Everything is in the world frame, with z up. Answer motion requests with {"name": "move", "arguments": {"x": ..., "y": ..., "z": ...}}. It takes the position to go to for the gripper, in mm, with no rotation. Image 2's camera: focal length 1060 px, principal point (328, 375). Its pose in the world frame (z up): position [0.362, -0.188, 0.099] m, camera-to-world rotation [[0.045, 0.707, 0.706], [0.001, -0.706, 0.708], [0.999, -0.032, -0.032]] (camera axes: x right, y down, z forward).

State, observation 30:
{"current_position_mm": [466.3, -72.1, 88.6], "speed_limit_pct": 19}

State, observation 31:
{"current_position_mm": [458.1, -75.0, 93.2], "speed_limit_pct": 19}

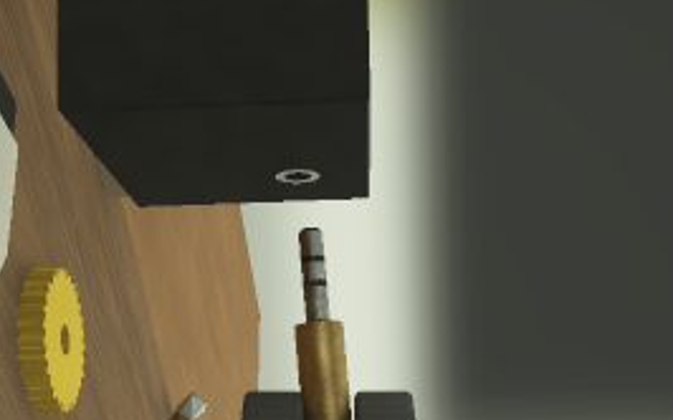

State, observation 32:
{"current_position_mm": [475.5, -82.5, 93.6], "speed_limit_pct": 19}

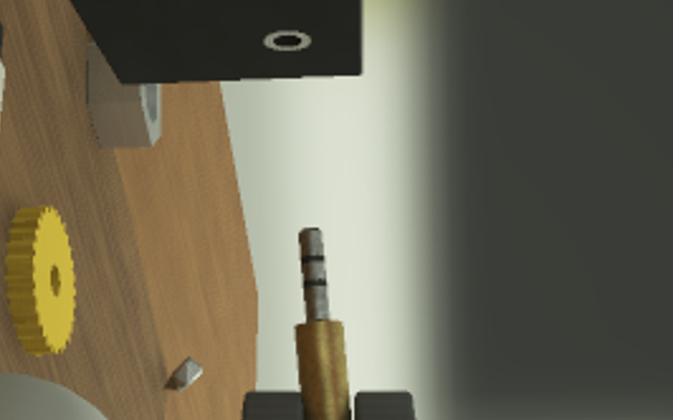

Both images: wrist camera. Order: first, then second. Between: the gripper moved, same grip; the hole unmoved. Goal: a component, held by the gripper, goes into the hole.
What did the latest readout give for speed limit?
19%
